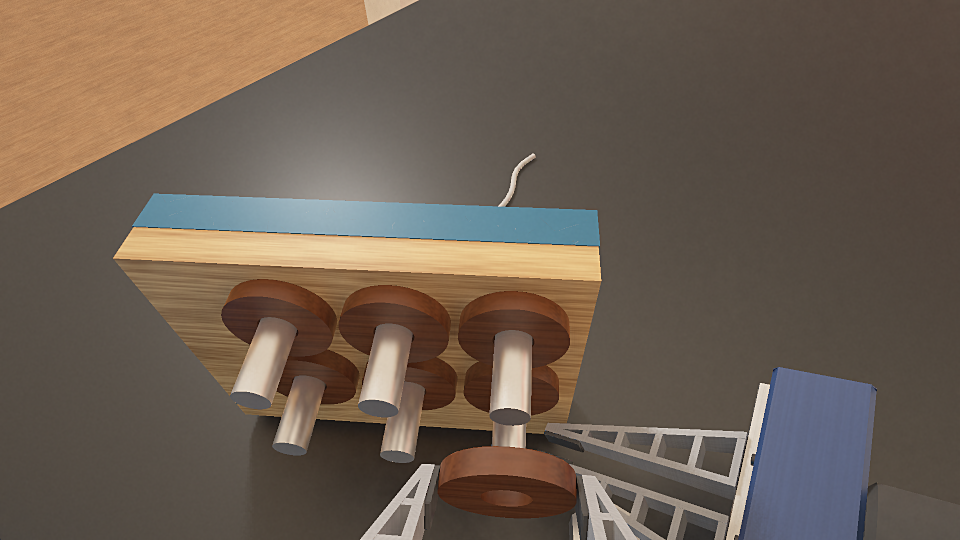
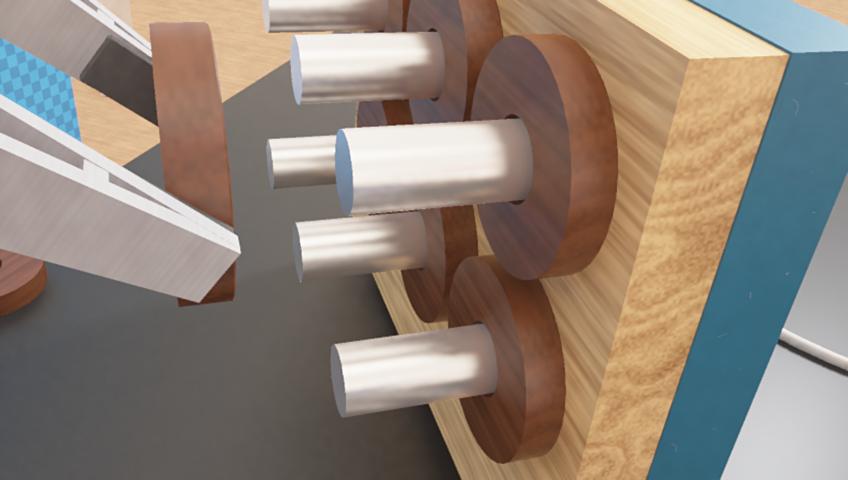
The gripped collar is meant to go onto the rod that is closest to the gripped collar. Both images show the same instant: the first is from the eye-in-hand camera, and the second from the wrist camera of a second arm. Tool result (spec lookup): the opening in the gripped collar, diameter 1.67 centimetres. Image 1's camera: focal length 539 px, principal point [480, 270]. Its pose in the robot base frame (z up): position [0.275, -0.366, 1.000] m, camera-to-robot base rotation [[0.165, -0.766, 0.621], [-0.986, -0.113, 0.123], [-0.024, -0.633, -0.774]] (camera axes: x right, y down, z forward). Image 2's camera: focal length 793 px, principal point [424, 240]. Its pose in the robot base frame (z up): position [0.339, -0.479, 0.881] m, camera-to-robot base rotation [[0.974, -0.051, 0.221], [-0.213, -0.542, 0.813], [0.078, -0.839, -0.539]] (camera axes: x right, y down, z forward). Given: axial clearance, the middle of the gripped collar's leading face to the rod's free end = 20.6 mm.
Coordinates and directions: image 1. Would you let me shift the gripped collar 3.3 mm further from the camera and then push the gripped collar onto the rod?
Yes. It's already straight, so go ahead.
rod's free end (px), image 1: [510, 417]
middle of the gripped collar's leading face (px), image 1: [507, 471]
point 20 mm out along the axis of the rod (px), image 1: [507, 473]
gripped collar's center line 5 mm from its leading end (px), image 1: [506, 487]
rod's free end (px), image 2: [343, 172]
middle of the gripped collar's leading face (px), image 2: [219, 164]
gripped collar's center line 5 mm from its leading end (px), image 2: [187, 166]
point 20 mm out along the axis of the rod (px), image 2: [224, 181]
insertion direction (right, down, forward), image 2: [0.95, -0.10, 0.29]
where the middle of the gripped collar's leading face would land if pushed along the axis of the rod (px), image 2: [344, 155]
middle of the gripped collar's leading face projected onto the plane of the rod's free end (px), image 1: [510, 413]
